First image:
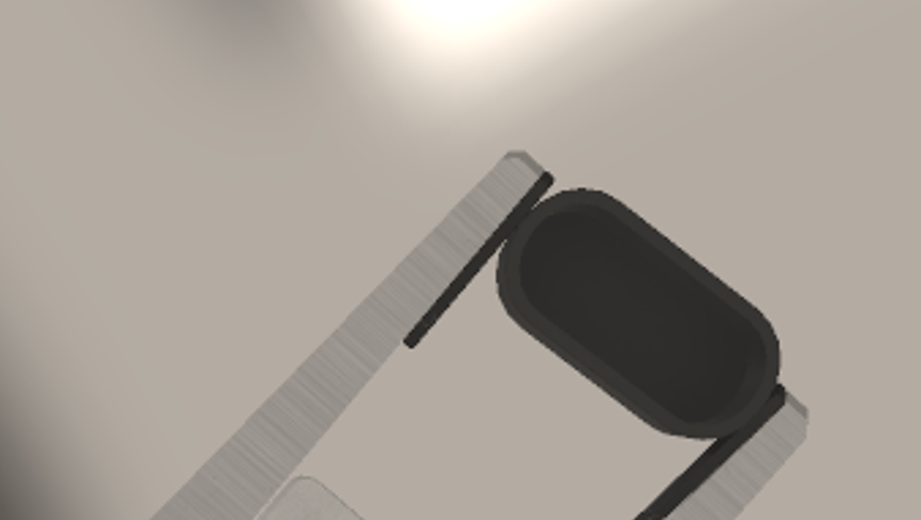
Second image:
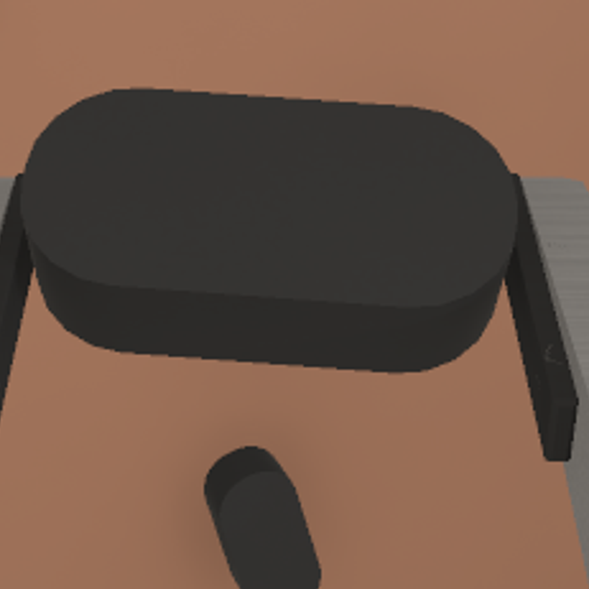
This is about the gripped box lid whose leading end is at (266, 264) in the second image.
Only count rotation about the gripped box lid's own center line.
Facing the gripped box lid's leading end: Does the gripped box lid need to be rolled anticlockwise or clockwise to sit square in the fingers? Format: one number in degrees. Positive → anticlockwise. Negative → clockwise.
-4

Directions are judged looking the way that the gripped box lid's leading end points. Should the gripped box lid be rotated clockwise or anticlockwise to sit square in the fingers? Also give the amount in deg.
Anticlockwise, 4°

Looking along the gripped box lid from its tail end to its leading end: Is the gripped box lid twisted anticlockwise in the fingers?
No

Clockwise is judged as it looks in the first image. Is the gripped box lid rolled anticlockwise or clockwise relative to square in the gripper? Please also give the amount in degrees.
Anticlockwise, 4°
